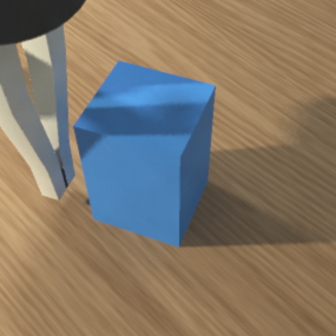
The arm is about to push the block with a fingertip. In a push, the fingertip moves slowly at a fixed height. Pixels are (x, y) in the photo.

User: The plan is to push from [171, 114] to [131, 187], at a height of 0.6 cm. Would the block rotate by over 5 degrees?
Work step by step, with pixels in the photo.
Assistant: In the photo, it goes mostly down.
The center of mass is at [150, 157]. Projected to the push's height, it's at [152, 193].
The push's line passes left of the center of mass.
Pushing down, left of the center of mass, turns it counterclockwise.
Answer: Yes.
